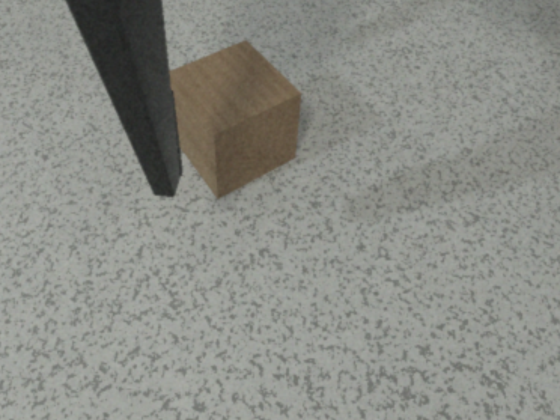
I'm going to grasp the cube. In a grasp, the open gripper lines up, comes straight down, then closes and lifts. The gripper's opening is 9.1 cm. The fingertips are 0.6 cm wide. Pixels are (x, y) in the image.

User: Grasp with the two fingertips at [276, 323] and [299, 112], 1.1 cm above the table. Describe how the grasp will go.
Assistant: A finger catches its edge, and pushes it aside.
